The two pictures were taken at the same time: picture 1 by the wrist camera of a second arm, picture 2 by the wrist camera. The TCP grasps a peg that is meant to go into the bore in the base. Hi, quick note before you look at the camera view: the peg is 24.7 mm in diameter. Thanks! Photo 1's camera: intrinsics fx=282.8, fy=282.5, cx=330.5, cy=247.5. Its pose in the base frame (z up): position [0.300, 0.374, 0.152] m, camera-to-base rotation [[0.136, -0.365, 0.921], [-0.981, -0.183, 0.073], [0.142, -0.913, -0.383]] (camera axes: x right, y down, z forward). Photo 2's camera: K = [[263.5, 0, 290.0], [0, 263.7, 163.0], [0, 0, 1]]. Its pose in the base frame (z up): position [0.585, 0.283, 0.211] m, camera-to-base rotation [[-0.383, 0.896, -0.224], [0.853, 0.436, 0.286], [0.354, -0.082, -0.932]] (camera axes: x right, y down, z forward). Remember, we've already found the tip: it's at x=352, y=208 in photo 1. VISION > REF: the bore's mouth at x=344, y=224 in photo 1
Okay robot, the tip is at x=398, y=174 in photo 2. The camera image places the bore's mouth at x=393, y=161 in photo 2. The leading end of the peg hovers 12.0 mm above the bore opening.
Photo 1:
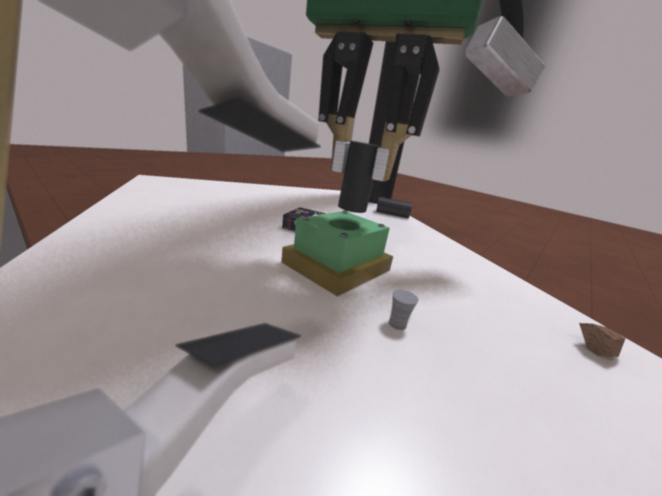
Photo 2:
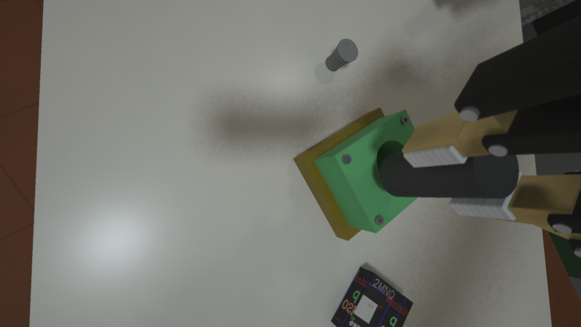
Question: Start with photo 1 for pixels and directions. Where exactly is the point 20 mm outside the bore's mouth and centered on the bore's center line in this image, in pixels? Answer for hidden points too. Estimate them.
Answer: x=348, y=201
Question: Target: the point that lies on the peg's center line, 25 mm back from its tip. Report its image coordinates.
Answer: x=358, y=178
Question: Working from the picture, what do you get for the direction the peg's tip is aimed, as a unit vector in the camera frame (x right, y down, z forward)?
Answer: [-0.18, 0.90, 0.39]
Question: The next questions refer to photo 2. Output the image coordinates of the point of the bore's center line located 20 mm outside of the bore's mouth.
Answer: x=420, y=157
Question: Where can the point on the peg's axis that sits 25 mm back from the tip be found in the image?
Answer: x=435, y=171
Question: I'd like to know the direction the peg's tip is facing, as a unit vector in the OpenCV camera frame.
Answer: [-0.33, 0.11, 0.94]
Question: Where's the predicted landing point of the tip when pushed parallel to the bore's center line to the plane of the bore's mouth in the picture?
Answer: x=383, y=175
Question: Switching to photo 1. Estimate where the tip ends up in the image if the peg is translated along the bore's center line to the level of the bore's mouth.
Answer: x=349, y=221
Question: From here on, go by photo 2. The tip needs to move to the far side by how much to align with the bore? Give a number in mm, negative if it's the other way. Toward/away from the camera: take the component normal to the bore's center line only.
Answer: 9.1
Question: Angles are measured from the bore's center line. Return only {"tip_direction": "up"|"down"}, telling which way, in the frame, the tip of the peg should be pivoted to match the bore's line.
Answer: {"tip_direction": "up"}
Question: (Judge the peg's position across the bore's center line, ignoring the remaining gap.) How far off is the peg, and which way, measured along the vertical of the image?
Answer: 8.3 mm toward the bottom
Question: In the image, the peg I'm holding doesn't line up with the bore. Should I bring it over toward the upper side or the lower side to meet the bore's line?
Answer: upper
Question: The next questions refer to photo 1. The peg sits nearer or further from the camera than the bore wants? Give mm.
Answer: Further, 11.6 mm.
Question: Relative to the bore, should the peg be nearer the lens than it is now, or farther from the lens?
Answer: Nearer
